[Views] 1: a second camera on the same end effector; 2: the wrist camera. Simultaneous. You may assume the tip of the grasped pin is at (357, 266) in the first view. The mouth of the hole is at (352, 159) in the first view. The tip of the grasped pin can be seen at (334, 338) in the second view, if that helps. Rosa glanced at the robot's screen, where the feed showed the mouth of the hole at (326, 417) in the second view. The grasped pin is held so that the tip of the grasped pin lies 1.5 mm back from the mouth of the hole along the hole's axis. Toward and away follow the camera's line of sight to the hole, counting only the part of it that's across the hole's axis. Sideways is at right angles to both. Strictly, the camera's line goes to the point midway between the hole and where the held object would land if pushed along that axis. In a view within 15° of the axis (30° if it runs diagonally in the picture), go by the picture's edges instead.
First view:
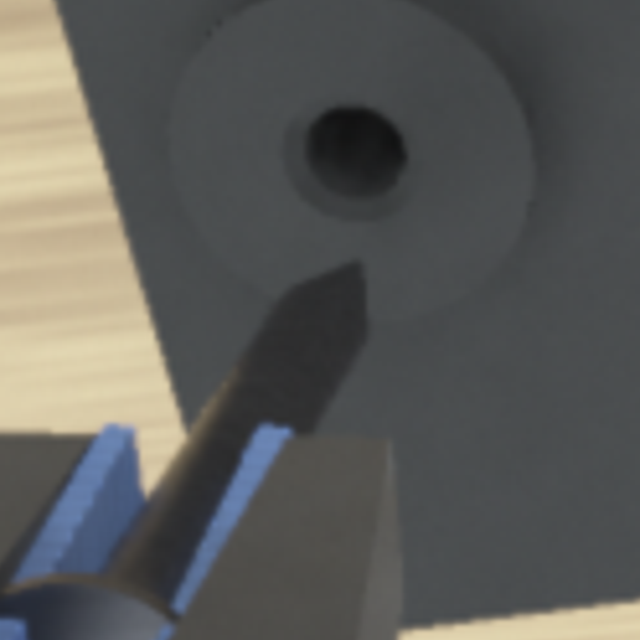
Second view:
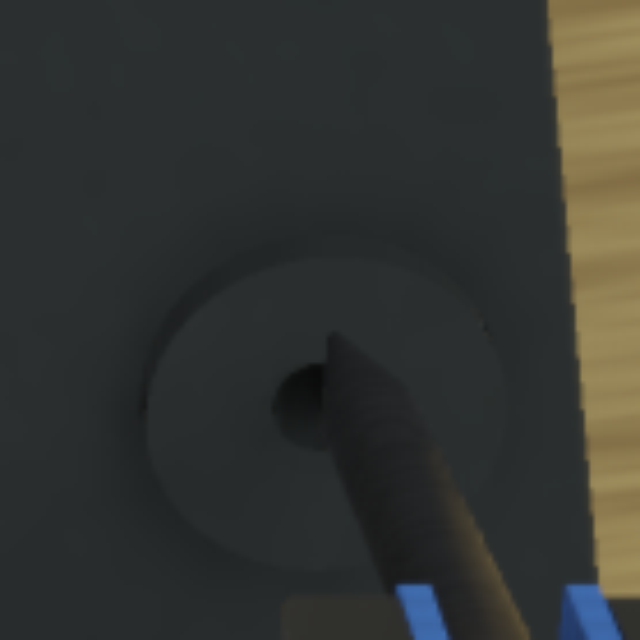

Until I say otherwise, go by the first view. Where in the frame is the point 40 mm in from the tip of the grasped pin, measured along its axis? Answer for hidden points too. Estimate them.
(146, 602)

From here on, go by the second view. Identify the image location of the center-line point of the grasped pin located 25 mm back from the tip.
(455, 615)

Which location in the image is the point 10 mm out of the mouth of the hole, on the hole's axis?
(356, 519)

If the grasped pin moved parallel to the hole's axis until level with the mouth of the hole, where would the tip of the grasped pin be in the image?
(330, 324)

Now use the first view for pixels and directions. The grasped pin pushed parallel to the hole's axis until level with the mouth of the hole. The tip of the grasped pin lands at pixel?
(362, 256)

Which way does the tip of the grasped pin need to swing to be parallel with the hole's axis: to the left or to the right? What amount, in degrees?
Left, 3°

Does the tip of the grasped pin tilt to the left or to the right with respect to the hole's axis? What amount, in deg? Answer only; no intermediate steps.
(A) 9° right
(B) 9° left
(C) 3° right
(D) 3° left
C

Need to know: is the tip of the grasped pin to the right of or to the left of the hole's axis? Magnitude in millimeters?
Right, 3.0 mm

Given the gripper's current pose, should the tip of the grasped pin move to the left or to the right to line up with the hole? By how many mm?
Left, 3.0 mm

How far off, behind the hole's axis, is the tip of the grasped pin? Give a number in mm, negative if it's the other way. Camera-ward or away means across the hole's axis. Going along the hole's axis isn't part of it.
5.5

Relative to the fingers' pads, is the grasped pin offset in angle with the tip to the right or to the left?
Right
